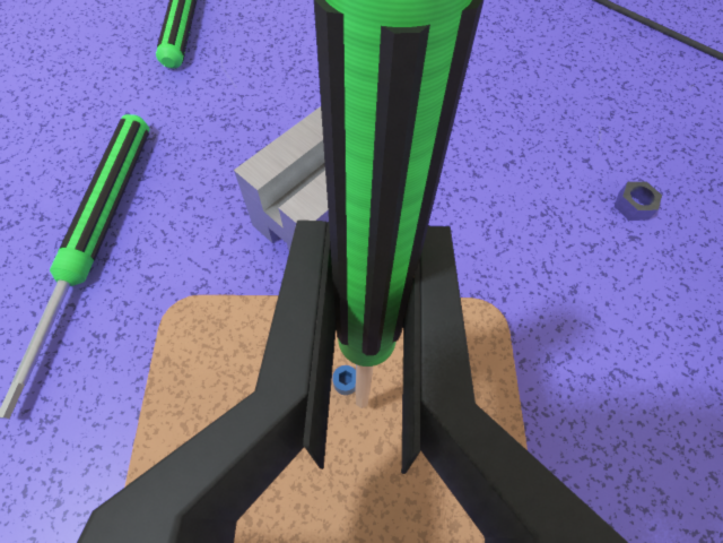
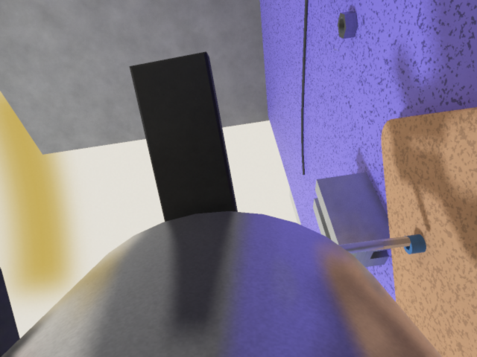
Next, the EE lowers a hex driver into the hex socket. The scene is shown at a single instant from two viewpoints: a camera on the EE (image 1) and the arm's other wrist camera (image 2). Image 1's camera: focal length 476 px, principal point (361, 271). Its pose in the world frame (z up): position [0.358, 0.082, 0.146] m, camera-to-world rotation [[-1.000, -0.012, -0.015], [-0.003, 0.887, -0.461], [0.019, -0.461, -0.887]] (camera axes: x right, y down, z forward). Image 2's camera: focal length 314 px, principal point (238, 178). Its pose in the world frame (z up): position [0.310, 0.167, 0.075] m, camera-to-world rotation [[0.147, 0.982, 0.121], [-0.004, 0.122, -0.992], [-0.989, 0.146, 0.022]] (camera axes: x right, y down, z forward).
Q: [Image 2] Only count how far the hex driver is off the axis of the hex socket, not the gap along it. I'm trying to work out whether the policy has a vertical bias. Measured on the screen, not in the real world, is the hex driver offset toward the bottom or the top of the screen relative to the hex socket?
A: Top
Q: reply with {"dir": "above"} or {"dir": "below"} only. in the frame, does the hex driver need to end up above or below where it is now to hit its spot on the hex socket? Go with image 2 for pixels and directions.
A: {"dir": "below"}
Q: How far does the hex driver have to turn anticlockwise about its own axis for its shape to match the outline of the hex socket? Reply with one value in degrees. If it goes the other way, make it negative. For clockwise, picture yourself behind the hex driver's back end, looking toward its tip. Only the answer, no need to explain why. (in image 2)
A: +3.0
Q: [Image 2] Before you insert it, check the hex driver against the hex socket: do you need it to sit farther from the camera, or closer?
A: Farther
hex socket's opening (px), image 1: (345, 377)
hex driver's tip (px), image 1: (361, 401)
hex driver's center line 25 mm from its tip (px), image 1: (364, 373)
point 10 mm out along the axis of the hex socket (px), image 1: (345, 367)
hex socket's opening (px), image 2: (407, 245)
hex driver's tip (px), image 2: (408, 240)
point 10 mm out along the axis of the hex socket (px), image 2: (382, 248)
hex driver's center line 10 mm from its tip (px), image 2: (381, 244)
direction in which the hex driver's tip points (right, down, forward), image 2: [0.99, -0.14, -0.05]
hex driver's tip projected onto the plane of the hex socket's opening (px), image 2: (416, 239)
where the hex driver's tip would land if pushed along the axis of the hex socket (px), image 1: (361, 404)
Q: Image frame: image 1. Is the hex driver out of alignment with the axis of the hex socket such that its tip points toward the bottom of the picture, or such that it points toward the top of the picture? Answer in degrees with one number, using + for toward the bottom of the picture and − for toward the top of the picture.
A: +1.9
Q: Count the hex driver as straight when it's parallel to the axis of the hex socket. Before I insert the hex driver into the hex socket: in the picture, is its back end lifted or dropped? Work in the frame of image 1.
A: Lifted
